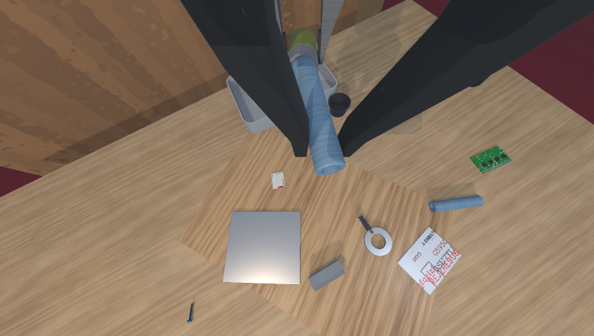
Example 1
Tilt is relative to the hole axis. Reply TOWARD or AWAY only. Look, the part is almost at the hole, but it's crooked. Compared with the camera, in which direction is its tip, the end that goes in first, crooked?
TOWARD

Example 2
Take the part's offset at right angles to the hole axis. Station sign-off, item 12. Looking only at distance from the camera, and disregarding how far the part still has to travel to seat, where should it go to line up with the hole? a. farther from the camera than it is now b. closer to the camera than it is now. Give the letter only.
a

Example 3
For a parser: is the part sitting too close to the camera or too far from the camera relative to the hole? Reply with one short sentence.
It is too close to the camera.

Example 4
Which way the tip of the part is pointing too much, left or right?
It points too much to the left.
